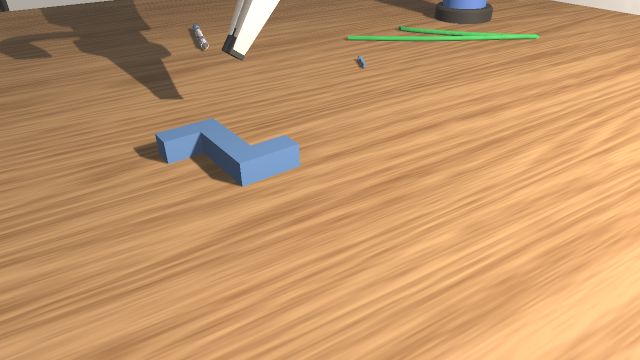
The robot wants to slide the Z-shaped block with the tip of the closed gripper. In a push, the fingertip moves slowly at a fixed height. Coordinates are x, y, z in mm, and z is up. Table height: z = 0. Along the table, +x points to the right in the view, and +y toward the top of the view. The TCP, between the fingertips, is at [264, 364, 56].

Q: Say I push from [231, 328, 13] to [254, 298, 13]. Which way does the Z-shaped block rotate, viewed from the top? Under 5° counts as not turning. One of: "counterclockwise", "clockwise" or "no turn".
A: no turn
